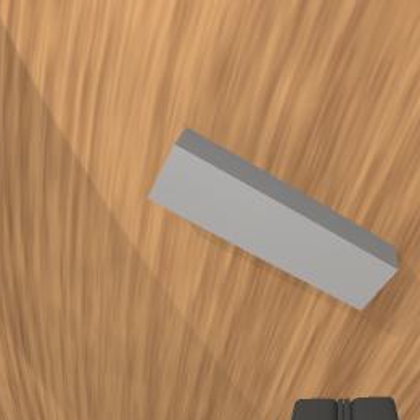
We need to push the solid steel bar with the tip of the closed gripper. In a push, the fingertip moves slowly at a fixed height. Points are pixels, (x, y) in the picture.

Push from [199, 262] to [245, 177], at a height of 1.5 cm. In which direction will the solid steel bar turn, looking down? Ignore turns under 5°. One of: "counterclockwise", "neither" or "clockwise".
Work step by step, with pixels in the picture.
In the picture, it goes mostly up.
The center of mass is at [276, 222].
The push's line passes left of the center of mass.
Pushing up, left of the center of mass, turns it clockwise.
Answer: clockwise
